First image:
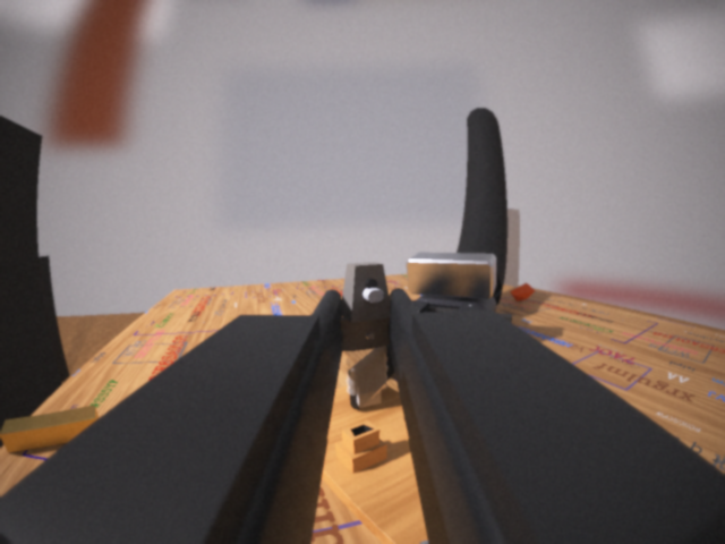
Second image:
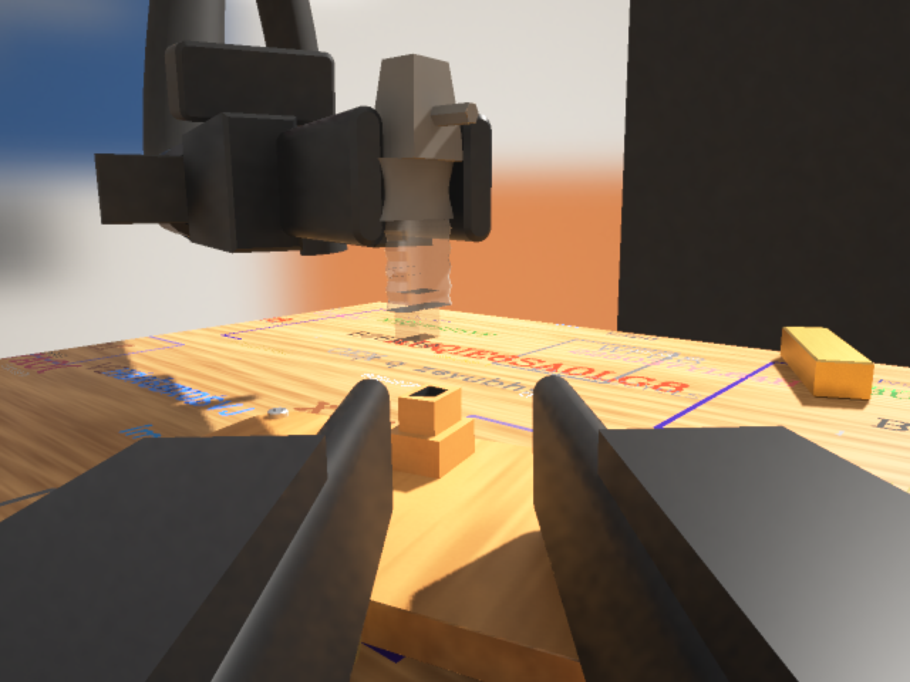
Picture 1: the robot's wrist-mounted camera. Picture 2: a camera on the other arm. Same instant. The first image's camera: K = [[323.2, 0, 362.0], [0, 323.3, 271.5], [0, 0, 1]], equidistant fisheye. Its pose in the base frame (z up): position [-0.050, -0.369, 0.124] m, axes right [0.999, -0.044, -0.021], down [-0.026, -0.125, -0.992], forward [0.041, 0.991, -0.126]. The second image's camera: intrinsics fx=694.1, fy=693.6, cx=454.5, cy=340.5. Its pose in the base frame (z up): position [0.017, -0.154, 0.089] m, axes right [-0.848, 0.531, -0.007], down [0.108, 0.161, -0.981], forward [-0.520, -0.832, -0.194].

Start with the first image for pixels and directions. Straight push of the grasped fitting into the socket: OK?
No. Turn the grasped fitting 12 deg counterclockwise, as seen from its top. Shift the grasped fitting 3 mm left and 1 mm to the near side. Then push it straight in.
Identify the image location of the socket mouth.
(360, 429)
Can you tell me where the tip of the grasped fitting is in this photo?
(367, 402)
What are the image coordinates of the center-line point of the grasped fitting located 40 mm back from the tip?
(365, 293)
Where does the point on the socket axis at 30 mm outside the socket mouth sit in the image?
(358, 356)
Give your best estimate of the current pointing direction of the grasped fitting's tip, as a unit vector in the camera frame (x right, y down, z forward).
[0.02, 0.99, 0.13]
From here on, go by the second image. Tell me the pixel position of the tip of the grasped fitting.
(420, 337)
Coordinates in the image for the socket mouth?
(430, 392)
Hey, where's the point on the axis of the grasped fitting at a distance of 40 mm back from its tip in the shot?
(416, 118)
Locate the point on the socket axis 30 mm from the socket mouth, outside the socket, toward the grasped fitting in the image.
(428, 237)
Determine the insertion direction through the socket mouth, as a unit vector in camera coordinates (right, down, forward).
[0.01, 0.98, 0.19]
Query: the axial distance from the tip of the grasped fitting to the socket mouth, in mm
11 mm
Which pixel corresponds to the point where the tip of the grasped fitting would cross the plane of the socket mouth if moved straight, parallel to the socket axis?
(421, 395)
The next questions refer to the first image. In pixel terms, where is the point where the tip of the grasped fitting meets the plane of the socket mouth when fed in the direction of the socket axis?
(367, 427)
